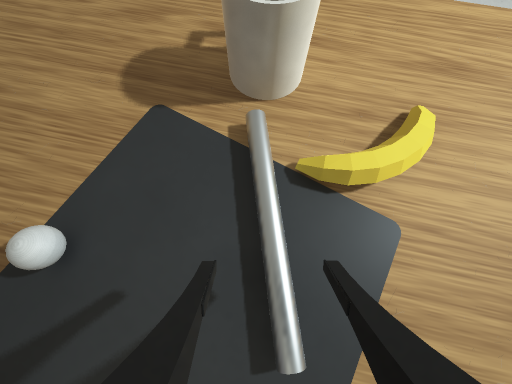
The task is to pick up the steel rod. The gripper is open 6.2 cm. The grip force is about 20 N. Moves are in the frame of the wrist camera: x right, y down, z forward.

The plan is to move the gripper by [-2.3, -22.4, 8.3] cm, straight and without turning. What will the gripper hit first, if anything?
The mug

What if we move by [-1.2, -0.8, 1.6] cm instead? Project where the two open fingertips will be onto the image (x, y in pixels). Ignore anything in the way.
[202, 244] and [297, 244]

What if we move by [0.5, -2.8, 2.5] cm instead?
[229, 213] and [319, 213]

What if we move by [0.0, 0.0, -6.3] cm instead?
[179, 332] and [384, 331]

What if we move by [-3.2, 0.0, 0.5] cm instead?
[164, 262] and [267, 262]

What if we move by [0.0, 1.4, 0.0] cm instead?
[216, 288] and [322, 288]

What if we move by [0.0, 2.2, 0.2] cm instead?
[217, 301] and [322, 301]

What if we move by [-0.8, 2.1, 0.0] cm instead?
[202, 301] and [309, 300]

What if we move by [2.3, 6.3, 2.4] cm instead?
[256, 345] and [346, 344]
